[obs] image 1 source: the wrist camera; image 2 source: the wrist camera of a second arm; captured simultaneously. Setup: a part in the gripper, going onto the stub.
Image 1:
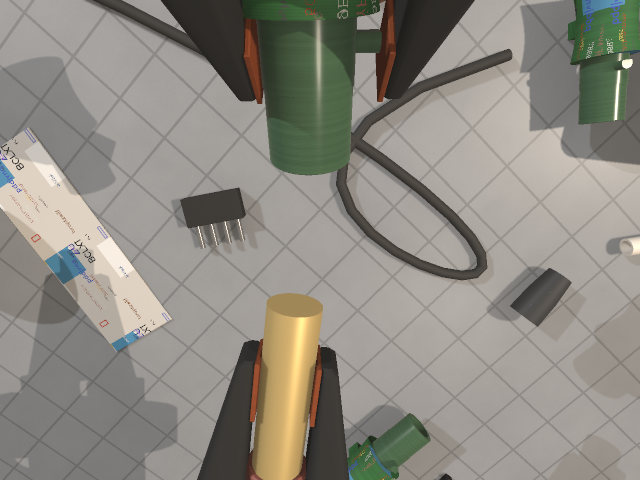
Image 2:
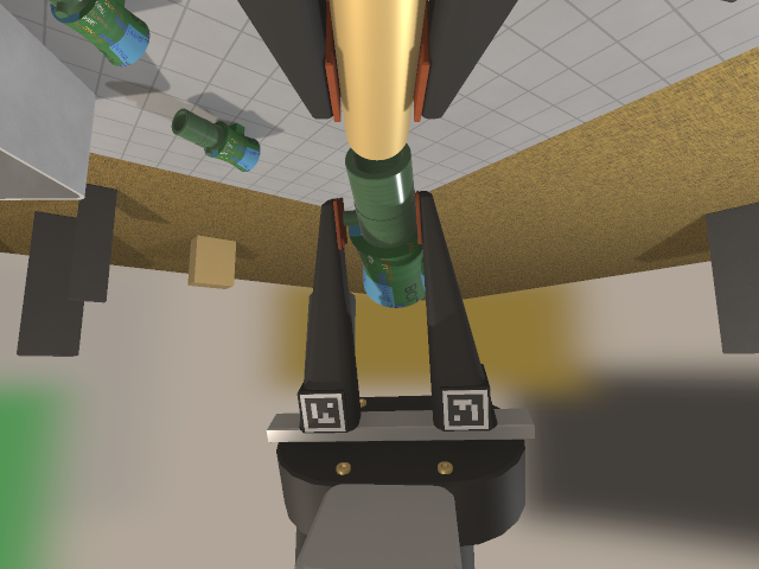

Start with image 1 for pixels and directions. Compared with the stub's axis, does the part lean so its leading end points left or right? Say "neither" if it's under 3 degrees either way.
Right
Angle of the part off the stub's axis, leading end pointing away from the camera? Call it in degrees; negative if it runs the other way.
+21
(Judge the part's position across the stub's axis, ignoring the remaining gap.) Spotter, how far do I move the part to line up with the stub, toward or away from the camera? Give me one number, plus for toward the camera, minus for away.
+12 mm
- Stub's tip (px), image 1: x=295, y=304
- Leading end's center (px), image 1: x=310, y=157
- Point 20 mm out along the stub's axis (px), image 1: x=304, y=223
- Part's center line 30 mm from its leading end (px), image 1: x=306, y=18
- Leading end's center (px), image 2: x=377, y=155
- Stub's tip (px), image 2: x=377, y=131
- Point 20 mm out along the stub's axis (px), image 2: x=377, y=172
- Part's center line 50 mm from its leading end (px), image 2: x=394, y=256
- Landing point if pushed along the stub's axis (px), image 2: x=377, y=82
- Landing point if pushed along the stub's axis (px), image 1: x=295, y=286
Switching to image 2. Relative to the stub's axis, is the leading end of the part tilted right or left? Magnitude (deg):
Left, 8 degrees
